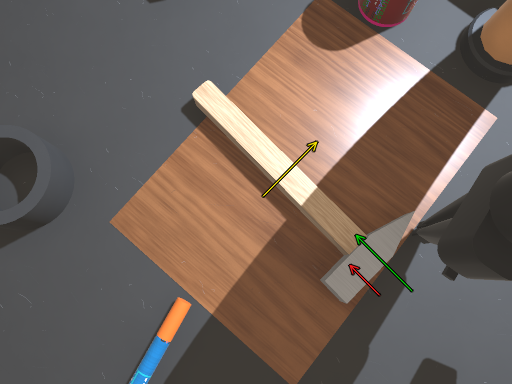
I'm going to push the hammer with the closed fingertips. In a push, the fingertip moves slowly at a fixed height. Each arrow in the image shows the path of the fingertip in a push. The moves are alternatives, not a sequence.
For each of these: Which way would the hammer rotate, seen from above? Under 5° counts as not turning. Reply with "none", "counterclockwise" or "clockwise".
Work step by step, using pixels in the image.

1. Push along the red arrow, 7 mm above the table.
Center of mass: (352, 246)
Path: (379, 294) to (350, 265)
Looking along the push, its line passes 14 mm left of the center of mass.
Pushing on the left turns it clockwise.
Answer: clockwise

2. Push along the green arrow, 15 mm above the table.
Center of mass: (352, 246)
Path: (411, 290) to (356, 235)
Looking along the push, its line passes 11 mm right of the center of mass.
Pushing on the right turns it counterclockwise.
Answer: counterclockwise
